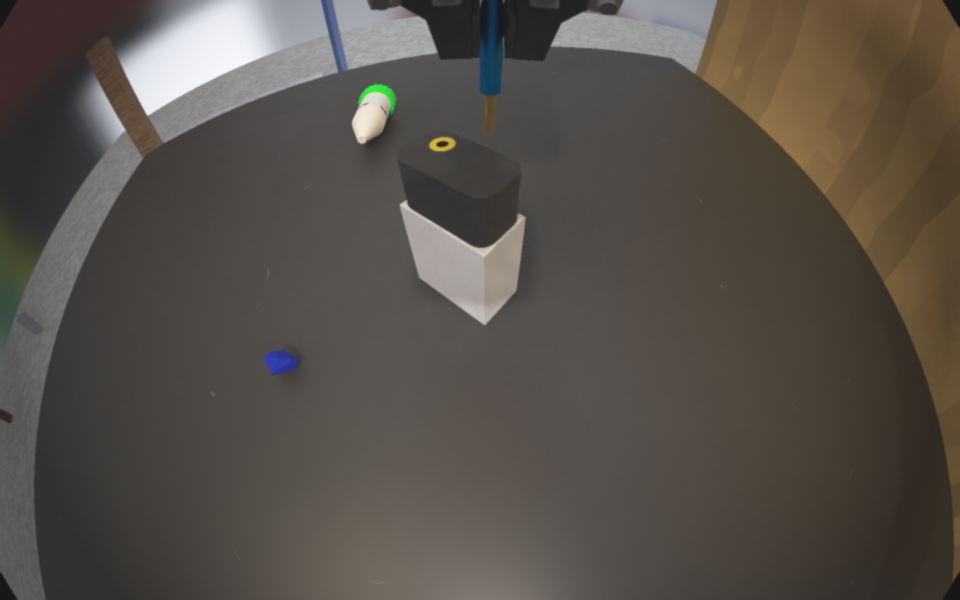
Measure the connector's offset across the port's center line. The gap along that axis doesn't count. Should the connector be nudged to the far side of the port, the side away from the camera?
No

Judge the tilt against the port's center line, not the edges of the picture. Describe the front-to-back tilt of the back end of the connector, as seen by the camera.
Leaning toward the camera

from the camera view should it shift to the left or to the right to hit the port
to the left

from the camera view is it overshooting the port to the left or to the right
to the right

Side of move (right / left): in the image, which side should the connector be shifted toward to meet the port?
Left
